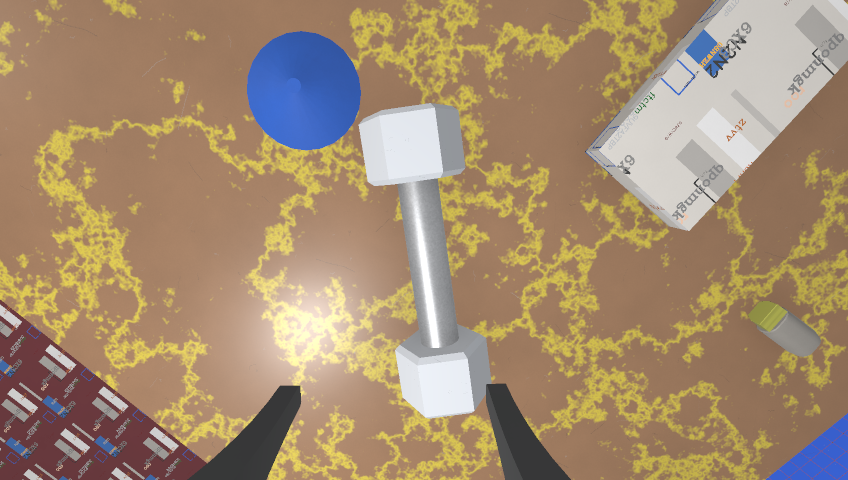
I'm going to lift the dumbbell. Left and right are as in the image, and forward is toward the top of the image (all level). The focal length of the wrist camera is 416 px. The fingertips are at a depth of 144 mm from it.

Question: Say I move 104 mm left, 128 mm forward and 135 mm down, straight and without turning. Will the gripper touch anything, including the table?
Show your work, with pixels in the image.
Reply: Path of the gripper's tip: (393, 393) to (234, 82)
Height above the table: 139 mm to 4 mm
After 190 mm, a finger hits the cone at (300, 97).
Answer: Yes

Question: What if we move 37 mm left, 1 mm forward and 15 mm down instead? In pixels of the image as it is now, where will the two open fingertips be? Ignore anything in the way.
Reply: (213, 370) and (381, 369)

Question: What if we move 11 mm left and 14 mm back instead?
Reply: (270, 429) and (452, 428)

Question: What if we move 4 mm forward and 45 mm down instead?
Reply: (328, 333) and (470, 332)
